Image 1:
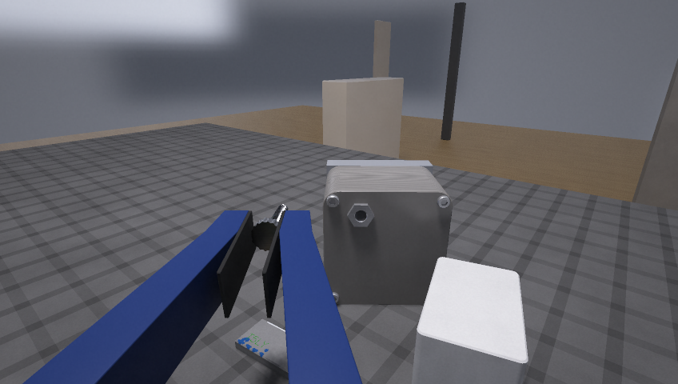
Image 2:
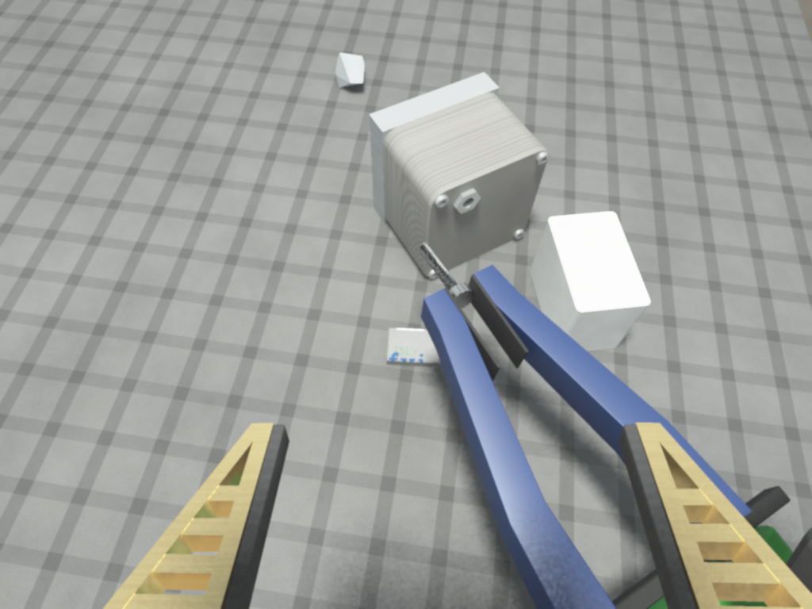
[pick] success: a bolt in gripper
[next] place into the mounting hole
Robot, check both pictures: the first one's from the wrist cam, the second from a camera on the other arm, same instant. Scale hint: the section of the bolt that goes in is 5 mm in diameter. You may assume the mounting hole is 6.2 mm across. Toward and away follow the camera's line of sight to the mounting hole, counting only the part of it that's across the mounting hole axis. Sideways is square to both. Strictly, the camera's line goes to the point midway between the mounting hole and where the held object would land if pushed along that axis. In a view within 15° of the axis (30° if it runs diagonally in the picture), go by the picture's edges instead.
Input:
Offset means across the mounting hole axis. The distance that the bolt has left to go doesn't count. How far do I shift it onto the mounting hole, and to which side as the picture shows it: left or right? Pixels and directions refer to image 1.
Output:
38.6 mm to the right
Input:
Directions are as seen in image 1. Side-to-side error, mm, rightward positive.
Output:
-38.6 mm
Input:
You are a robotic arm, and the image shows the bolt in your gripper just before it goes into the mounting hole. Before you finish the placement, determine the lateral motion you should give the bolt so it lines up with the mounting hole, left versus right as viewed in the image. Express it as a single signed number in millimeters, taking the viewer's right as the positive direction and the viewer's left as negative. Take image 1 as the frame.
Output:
+38.6 mm
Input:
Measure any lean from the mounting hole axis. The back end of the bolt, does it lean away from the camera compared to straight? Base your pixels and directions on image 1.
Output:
No
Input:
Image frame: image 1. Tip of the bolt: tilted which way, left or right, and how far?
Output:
2° to the right
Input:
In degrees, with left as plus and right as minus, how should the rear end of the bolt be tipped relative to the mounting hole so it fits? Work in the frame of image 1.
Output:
-2°
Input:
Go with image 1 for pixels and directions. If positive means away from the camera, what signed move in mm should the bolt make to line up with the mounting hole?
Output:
+7.0 mm
